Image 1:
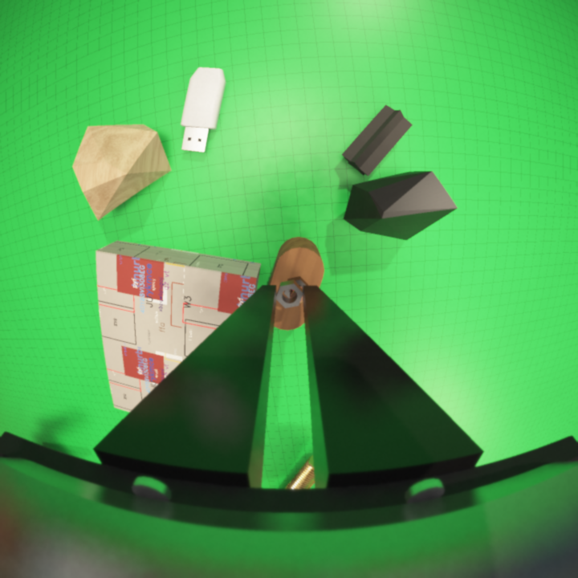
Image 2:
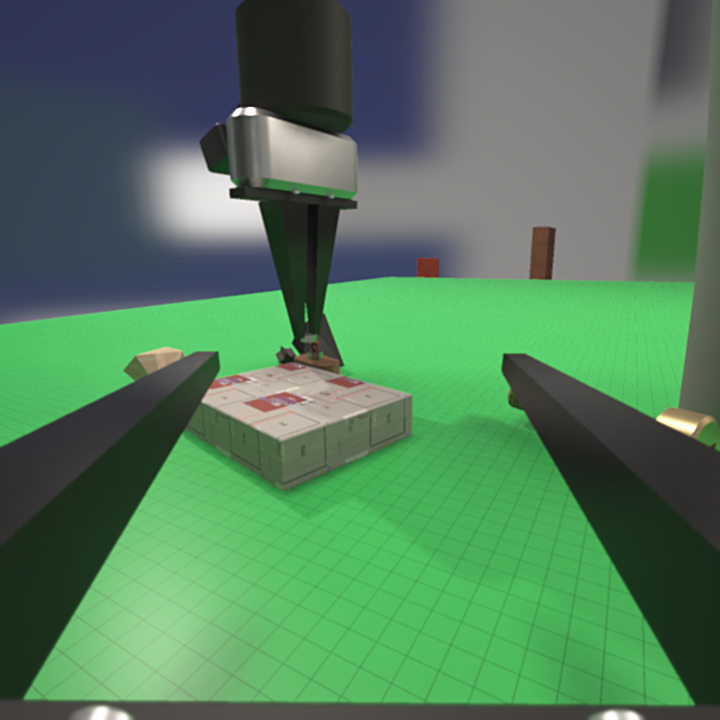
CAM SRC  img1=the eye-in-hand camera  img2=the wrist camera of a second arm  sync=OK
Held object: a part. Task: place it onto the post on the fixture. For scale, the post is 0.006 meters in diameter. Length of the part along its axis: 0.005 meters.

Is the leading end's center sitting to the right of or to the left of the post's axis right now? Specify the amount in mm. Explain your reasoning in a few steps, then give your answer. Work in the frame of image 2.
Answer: Leading end at [308, 341], post at [314, 341]
Gap along the axis ≈ 0.2 mm
Pushed straight on, it lands at [308, 341]
Its miss has a component of 5.9 px to the left
Scale that way ≈ 1.4 px/mm
Offset = 5.9 / 1.4 = 4.2 mm
Answer: left, 4.2 mm

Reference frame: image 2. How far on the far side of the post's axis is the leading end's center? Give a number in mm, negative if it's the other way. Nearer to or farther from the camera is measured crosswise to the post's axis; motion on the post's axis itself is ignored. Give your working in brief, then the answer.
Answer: Image 2: leading end at [308, 341], post at [314, 341]
Image 1: leading end at [289, 291], post at [296, 297]
Let g be the gap along the axis, d the offset away from image 2's camera, and s the offset to the right in image 2
s ≈ -4.2 mm
In image 2 it looks 0.1 mm out along the axis: 0.98 g + 0.19 d = 0.1
In image 1 it looks -2.9 mm across the axis (right is positive): 0.78 d + 0.63 s = -2.9
Solving: g = 0.2 mm, d = -0.3 mm
Answer: -0.3
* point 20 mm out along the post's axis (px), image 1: [297, 319]
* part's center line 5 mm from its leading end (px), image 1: [289, 296]
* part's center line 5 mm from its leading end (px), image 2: [308, 334]
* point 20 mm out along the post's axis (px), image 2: [313, 313]
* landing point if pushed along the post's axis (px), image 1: [289, 291]

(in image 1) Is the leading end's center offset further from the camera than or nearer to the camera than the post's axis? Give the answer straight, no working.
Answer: nearer
